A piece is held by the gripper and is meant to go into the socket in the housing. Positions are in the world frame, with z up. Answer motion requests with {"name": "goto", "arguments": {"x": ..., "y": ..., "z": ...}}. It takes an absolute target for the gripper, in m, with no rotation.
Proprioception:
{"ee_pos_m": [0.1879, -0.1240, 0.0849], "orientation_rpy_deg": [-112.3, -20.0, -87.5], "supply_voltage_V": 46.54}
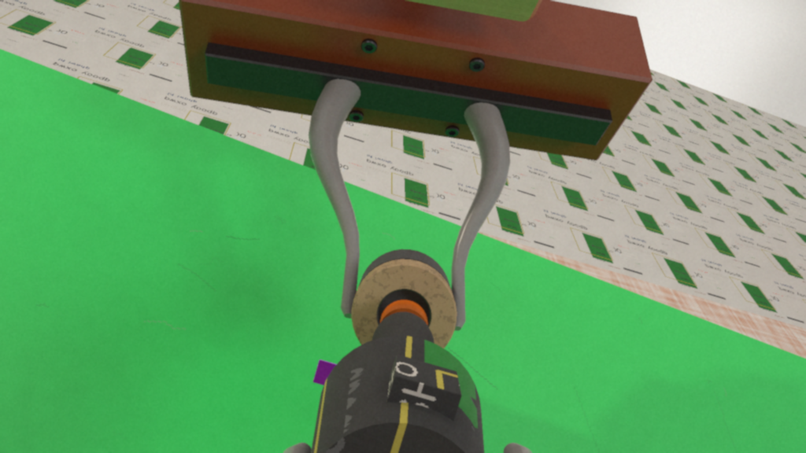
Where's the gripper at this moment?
[0.1879, -0.1240, 0.0849]
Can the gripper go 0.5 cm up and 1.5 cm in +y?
{"name": "goto", "arguments": {"x": 0.1879, "y": -0.1090, "z": 0.0899}}
